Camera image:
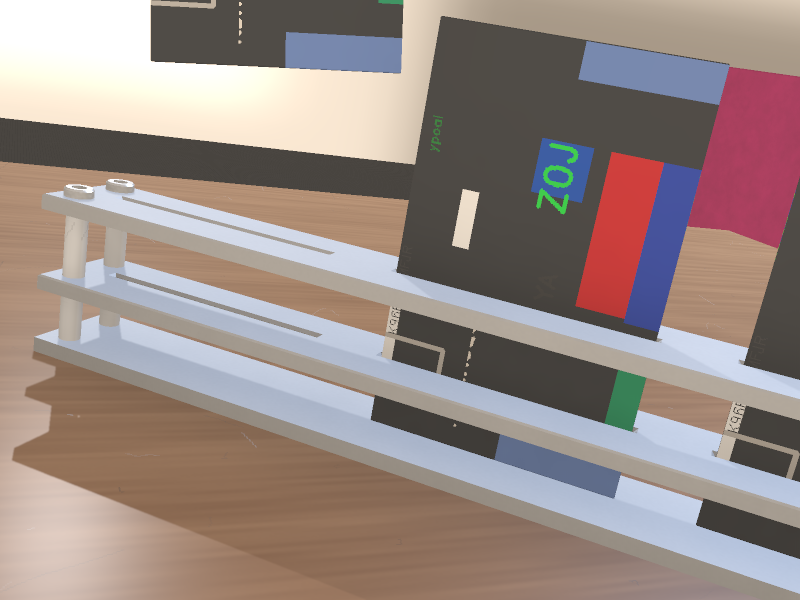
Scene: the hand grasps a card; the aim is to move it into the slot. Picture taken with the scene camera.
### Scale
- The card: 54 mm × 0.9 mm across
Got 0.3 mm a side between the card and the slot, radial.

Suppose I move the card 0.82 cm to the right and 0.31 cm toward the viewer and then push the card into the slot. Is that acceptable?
No. That move goes the wrong way. Tilt the card's top 6 deg to the right and 11 deg toward the viewer, pivoting on its tip. Twist it 26 deg clockwise, as seen from its top. Move the card 0.82 cm to the left and 0.31 cm toward the viewer. Then push it straight in.
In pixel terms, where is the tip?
(277, 67)
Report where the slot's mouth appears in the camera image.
(220, 224)
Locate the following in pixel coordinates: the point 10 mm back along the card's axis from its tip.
(278, 20)
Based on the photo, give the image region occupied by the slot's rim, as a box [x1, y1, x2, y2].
[121, 197, 327, 252]
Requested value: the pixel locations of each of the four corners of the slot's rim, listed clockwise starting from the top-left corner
(121, 198), (125, 197), (327, 251), (324, 252)
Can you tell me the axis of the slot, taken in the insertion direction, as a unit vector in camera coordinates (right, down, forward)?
[-0.17, 0.94, 0.28]
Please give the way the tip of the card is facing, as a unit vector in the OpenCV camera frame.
[-0.03, 0.99, 0.12]
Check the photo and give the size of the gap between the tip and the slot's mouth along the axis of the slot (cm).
3.56 cm
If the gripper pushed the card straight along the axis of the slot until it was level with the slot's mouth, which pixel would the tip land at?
(257, 225)
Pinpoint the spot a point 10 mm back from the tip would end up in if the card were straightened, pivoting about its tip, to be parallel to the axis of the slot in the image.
(283, 20)
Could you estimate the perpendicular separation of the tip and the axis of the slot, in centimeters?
0.88 cm
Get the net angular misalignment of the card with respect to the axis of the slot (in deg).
12 deg
